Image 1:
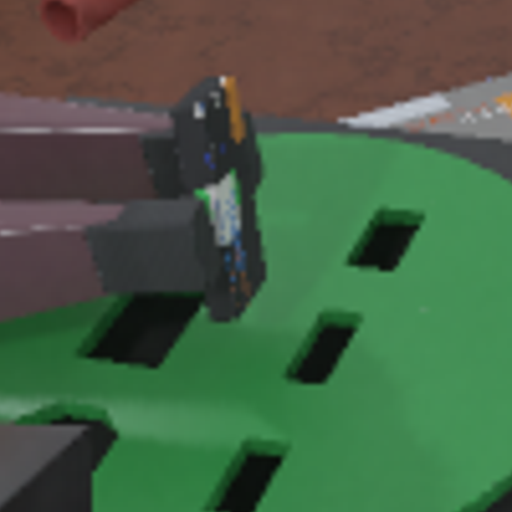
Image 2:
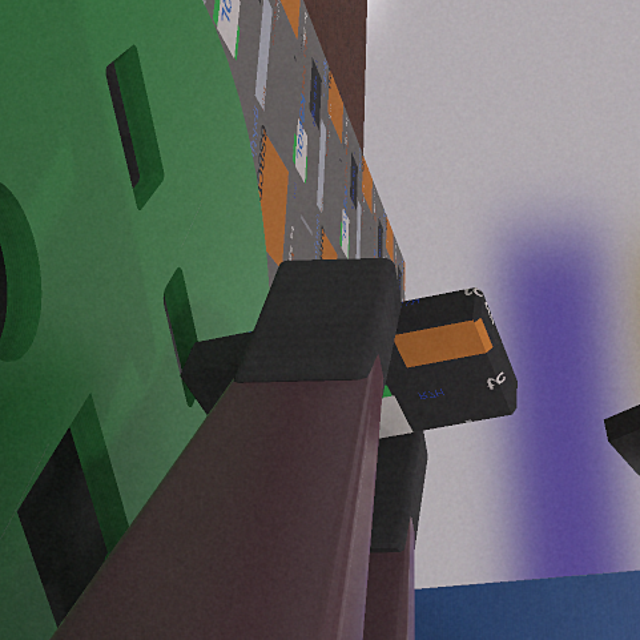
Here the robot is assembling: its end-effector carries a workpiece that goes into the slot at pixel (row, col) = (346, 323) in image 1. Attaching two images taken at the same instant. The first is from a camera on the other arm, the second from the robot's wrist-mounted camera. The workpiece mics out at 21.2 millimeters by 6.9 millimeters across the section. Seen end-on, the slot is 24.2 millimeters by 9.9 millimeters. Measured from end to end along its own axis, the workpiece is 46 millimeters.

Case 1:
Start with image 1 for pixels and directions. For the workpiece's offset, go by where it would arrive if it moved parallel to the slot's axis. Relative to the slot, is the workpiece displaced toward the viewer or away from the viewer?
Away from the viewer
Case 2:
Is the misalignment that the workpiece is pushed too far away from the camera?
Yes
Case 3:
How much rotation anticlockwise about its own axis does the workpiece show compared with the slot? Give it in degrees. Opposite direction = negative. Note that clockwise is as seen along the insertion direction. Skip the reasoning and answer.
9.4
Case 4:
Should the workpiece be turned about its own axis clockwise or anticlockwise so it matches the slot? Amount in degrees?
9.4° clockwise
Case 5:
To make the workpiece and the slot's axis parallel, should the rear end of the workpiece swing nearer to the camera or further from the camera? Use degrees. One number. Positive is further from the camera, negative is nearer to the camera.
-13.4
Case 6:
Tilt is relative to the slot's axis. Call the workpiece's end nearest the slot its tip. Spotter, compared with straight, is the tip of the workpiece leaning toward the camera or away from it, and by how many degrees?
Toward the camera, 13.4°
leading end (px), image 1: (239, 301)
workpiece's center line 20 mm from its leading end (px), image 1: (224, 212)
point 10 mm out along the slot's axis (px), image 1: (317, 308)
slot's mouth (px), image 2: (184, 337)
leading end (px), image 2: (214, 404)
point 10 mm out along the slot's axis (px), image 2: (243, 333)
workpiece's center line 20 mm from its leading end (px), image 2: (335, 381)
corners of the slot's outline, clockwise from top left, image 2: (180, 262), (205, 375), (189, 412), (161, 294)
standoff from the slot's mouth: 9.7 mm
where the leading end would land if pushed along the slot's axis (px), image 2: (150, 409)
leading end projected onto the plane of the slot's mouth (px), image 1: (246, 336)
